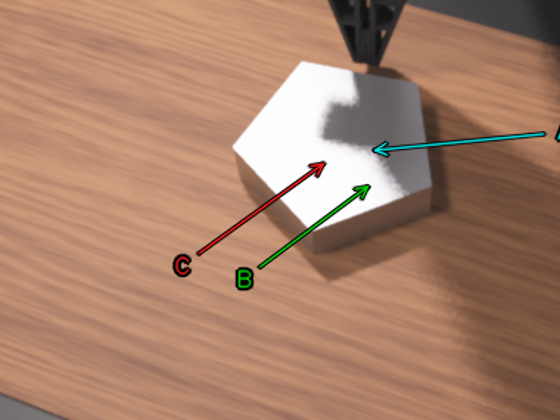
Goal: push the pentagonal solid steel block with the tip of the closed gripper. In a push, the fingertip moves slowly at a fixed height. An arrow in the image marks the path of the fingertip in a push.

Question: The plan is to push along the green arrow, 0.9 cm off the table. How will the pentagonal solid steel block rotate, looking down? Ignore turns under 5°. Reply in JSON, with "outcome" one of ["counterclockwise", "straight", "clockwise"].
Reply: {"outcome": "counterclockwise"}
